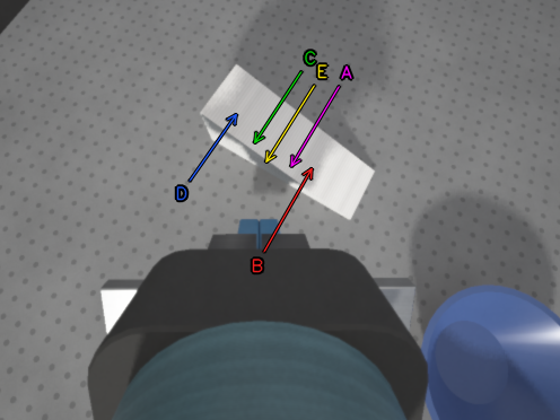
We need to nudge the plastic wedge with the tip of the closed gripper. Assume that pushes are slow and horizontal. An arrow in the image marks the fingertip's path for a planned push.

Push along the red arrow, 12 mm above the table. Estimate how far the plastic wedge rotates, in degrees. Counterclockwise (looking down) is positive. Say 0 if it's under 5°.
20

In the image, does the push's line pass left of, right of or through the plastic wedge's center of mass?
Right of it

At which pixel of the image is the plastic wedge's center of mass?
(273, 137)

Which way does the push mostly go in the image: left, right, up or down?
up

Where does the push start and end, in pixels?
From (264, 251) to (311, 168)
